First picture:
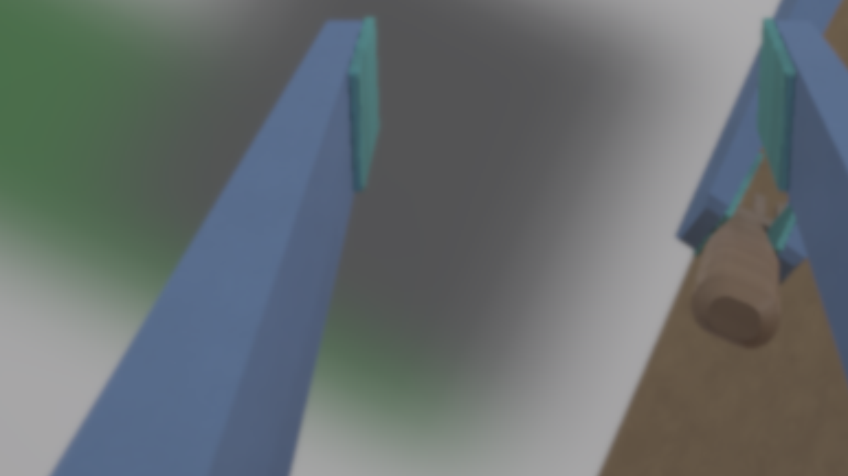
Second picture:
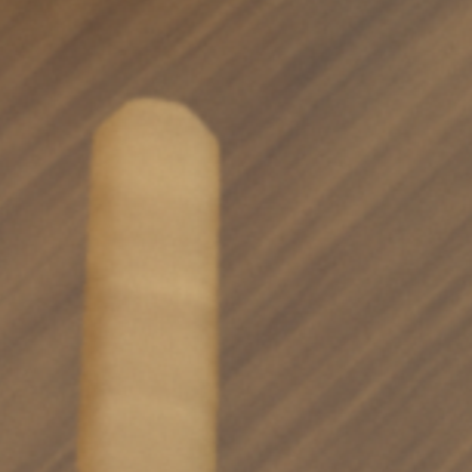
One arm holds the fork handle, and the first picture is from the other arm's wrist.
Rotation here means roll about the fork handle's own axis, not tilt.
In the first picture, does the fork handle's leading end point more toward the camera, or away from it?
Toward
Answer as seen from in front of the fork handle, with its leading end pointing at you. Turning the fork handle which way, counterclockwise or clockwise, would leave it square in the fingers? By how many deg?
Clockwise, 11°
